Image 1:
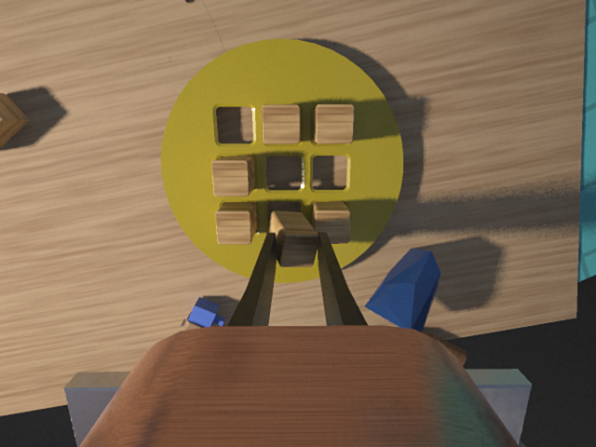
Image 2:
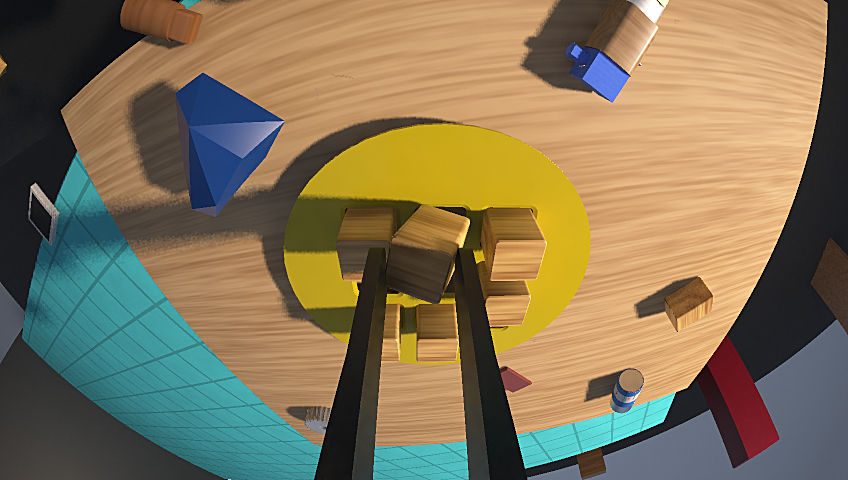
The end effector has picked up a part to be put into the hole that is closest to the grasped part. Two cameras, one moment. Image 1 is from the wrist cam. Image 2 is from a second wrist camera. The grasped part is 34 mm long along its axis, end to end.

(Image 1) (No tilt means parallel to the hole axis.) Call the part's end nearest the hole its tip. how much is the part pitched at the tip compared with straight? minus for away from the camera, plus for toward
+9°

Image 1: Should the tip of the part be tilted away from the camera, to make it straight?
Yes

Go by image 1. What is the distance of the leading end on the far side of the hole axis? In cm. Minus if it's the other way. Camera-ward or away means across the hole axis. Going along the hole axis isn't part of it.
0.3

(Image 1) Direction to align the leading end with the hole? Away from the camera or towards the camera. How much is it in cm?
0.3 cm towards

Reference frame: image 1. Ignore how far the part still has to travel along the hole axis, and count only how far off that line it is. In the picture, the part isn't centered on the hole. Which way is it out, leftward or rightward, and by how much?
Rightward, 1 mm

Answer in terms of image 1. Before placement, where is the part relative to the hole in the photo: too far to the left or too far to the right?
It's too far to the right.

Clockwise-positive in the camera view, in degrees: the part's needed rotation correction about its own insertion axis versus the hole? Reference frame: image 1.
-10°

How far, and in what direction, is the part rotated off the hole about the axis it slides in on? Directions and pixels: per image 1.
10 degrees clockwise

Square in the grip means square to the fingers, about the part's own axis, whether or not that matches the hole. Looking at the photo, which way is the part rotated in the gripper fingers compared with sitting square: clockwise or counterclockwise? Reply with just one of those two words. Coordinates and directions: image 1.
clockwise

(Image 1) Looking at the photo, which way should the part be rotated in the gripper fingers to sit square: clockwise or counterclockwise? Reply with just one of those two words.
counterclockwise
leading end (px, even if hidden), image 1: (284, 226)
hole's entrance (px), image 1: (284, 218)
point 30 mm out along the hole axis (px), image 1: (282, 231)
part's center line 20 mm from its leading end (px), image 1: (293, 240)
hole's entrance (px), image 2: (439, 229)
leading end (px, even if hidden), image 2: (440, 233)
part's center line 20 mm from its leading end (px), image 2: (427, 254)
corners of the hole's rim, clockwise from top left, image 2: (414, 207), (467, 208), (463, 249), (414, 249)
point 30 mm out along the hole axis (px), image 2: (443, 275)
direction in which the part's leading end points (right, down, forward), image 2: [0.30, -0.42, 0.86]
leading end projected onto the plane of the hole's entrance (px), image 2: (439, 223)
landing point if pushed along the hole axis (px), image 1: (284, 223)

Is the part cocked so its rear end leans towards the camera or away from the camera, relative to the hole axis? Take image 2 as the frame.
towards

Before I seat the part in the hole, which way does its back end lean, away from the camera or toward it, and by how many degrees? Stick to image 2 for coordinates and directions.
Toward the camera, by 13 degrees.
